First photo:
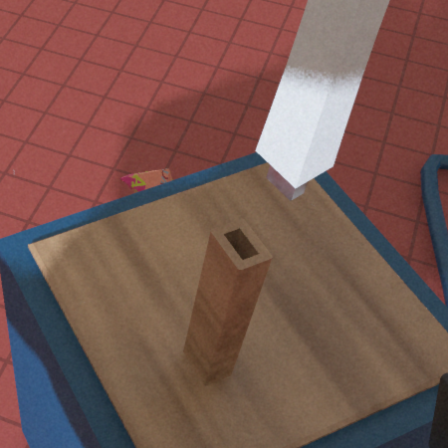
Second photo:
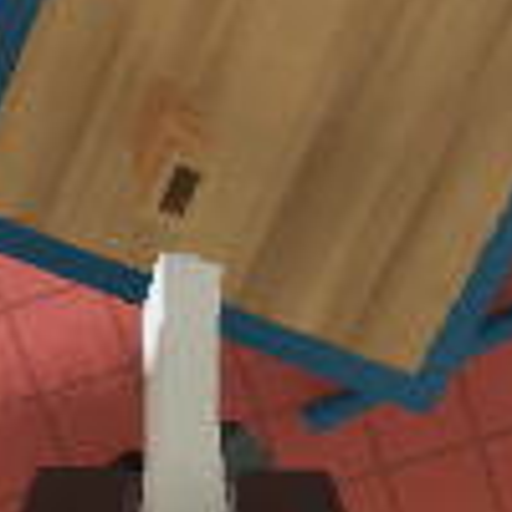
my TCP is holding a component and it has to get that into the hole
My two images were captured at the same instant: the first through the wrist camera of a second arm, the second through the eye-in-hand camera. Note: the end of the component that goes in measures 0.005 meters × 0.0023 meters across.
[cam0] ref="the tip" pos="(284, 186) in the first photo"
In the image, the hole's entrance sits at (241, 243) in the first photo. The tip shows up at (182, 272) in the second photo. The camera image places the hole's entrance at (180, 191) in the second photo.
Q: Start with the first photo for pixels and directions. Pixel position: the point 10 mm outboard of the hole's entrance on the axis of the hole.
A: (253, 199)
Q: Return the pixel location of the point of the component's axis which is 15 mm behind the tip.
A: (312, 103)
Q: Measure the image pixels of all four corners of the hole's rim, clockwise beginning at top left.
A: (223, 233), (239, 228), (259, 253), (242, 259)
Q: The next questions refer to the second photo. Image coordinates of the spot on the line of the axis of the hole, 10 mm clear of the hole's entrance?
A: (186, 218)
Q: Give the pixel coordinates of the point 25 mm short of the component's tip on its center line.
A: (181, 371)
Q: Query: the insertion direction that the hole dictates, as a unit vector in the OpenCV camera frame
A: [0.04, -0.38, 0.92]
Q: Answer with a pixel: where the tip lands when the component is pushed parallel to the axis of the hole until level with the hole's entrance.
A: (172, 225)
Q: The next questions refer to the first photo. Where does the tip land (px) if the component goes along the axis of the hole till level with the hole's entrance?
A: (260, 260)
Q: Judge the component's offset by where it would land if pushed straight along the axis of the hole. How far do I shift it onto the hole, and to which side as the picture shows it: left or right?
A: 3.5 mm to the left
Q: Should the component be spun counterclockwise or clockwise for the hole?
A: Clockwise
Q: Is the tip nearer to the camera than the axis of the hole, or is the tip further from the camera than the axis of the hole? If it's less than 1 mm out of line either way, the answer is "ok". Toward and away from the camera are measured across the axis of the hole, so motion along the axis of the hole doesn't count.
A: nearer
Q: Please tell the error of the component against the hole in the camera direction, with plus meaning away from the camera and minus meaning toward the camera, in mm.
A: -2.3 mm
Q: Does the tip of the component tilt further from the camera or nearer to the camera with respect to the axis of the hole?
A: further
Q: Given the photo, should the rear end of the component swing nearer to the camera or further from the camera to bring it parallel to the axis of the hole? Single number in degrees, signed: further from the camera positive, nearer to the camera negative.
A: 4.2
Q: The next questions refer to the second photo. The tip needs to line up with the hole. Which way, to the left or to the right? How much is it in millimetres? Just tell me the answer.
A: 1.6 mm right
